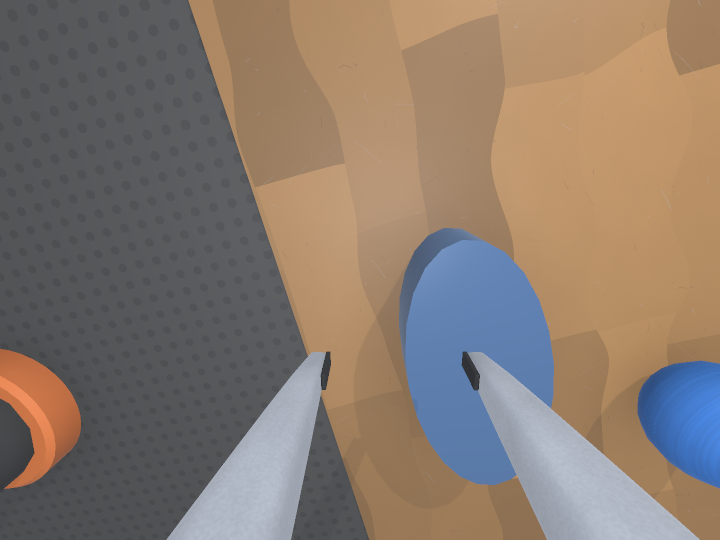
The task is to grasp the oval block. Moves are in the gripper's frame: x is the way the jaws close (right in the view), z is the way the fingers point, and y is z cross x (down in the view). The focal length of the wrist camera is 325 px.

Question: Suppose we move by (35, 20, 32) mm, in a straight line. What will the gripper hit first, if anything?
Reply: The oval block

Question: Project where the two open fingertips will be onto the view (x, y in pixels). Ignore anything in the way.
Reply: (409, 359) and (512, 359)

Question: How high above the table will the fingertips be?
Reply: 28 mm

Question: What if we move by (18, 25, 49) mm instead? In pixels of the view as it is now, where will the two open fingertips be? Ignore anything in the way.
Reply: (374, 350) and (467, 351)

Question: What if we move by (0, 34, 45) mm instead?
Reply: (342, 368) and (435, 368)

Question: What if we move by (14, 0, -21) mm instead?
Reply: (367, 392) and (524, 392)

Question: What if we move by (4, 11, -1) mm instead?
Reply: (341, 383) and (470, 384)

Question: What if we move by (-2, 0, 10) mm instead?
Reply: (329, 344) and (451, 344)

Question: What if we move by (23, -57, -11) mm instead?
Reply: (394, 215) and (561, 213)

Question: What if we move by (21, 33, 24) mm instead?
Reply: (380, 392) and (486, 392)
